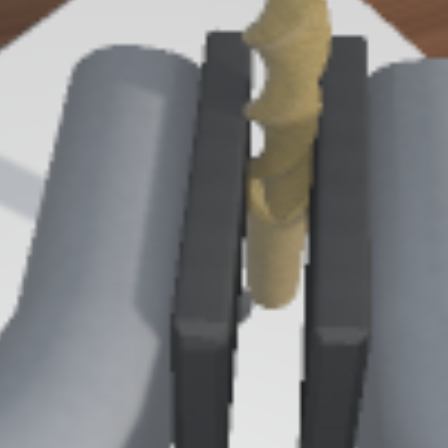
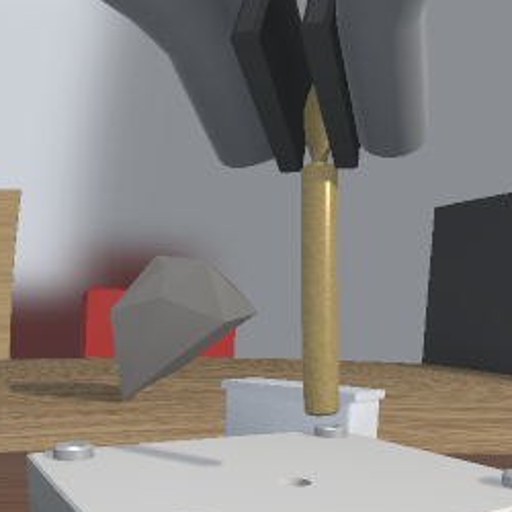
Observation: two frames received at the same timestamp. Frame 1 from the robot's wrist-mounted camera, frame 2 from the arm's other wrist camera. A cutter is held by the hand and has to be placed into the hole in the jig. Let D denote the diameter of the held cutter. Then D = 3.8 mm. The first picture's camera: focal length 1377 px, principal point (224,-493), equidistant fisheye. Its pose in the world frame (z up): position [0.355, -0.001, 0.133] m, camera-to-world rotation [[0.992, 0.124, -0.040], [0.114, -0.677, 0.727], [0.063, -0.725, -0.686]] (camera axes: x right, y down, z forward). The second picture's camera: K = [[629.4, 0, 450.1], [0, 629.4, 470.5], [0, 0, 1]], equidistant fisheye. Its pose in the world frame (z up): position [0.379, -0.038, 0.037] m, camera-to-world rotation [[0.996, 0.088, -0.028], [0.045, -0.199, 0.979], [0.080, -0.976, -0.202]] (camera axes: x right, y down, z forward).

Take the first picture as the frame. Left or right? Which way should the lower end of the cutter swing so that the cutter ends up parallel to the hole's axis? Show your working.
Lower end at (272,286)
50 mm back along its center line: (286,37)
If it were straight, that would be at (379,6)
The difference has a component of 94.7 px left
At about 23.01 px/mm, that's 94.7 / 23.01 = 4.1 mm
Its top leans asin(4.1 / 50) = 5° that way, so its lower end points right
Final answer: left
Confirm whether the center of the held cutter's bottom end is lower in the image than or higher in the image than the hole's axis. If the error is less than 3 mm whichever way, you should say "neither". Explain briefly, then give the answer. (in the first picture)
Lower end at (272,286), hole at (226,304)
Gap along the axis ≈ 7.7 mm
Pushed straight in, it lands at (263,308)
Its miss has a component of 4.0 px down in the image
Scale that way ≈ 11.61 px/mm
Offset = 4.0 / 11.61 = 0.3 mm
Final answer: neither
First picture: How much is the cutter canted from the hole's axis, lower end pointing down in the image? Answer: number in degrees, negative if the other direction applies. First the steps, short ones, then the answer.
Lower end at (272,286)
50 mm back along its center line: (286,37)
If it were straight, that would be at (379,6)
The difference has a component of 30.5 px down in the image
At about 20.57 px/mm, that's 30.5 / 20.57 = 1.5 mm
Its top leans asin(1.5 / 50) = 2° that way, so its lower end points up in the image
Final answer: -2
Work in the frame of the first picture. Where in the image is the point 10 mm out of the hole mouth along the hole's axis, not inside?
(235,274)
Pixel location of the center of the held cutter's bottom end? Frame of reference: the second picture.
(322,414)
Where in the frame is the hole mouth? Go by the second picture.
(293,482)
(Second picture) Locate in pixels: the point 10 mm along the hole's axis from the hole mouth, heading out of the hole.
(296,390)
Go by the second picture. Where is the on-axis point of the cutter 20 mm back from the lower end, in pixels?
(319,225)
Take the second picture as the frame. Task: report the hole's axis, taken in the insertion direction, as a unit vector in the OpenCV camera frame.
[-0.08, 0.98, 0.20]
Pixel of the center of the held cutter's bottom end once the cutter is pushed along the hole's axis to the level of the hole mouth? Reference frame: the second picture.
(319,484)
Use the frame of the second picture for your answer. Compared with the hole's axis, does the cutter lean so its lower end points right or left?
right
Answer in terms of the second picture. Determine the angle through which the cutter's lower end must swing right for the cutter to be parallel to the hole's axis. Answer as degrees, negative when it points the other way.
-5
